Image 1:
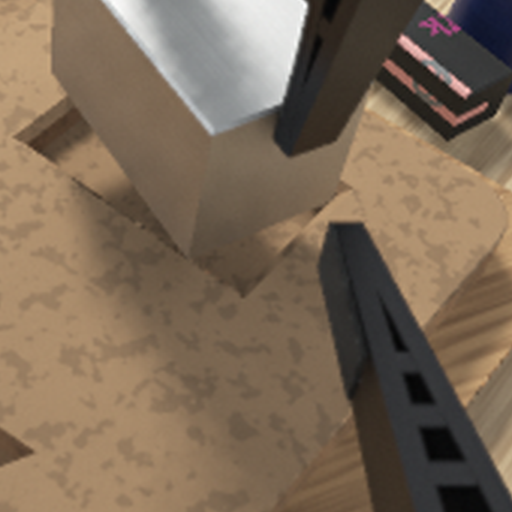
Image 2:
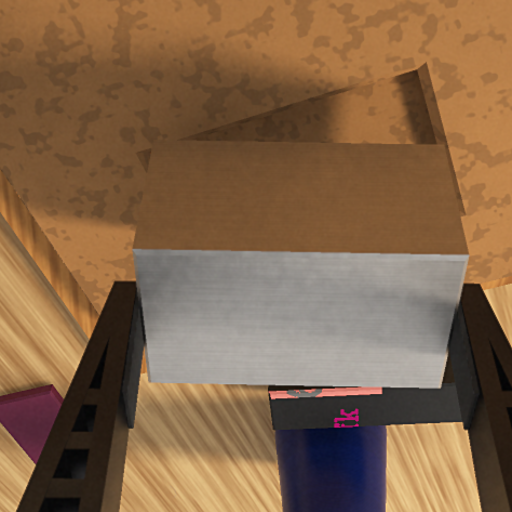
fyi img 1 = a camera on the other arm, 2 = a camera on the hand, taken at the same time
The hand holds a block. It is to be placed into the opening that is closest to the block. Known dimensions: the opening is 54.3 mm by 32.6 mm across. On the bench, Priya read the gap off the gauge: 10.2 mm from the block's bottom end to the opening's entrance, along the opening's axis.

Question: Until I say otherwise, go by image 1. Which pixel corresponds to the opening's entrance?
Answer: (180, 162)
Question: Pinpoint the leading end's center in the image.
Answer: (185, 135)
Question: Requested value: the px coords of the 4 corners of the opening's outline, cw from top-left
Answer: (25, 137), (129, 57), (340, 188), (241, 286)
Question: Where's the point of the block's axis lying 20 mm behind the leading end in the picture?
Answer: (198, 56)
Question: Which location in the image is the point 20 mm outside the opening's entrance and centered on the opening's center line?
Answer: (192, 89)
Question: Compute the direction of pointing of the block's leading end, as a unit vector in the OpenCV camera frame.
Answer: [-0.02, 0.60, 0.80]
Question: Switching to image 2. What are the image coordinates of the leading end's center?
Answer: (296, 209)
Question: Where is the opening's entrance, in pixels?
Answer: (305, 184)
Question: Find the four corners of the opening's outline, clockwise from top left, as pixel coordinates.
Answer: (149, 158), (418, 74), (454, 210), (211, 275)
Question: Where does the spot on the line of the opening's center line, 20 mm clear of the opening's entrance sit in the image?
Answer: (306, 247)
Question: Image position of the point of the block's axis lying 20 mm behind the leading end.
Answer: (296, 277)
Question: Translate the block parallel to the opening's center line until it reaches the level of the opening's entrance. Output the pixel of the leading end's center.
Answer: (295, 178)
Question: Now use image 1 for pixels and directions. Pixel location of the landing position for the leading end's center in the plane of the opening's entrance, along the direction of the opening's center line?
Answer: (179, 171)
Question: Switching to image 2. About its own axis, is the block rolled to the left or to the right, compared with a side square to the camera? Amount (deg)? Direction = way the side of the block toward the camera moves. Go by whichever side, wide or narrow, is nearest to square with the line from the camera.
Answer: 2° right
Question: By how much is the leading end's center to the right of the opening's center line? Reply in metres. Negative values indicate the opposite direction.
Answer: -0.0019
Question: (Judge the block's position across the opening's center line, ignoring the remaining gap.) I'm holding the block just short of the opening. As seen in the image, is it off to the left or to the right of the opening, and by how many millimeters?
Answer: To the left, 1.9 mm
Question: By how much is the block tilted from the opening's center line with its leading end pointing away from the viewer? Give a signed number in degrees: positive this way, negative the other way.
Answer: 0
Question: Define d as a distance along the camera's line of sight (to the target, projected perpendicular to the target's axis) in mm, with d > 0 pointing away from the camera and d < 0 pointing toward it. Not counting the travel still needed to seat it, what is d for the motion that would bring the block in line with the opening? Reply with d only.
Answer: 1.6
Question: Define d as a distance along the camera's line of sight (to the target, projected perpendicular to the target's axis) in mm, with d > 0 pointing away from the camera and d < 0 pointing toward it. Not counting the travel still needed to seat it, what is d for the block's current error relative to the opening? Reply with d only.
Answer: -1.6
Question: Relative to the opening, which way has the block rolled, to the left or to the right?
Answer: right
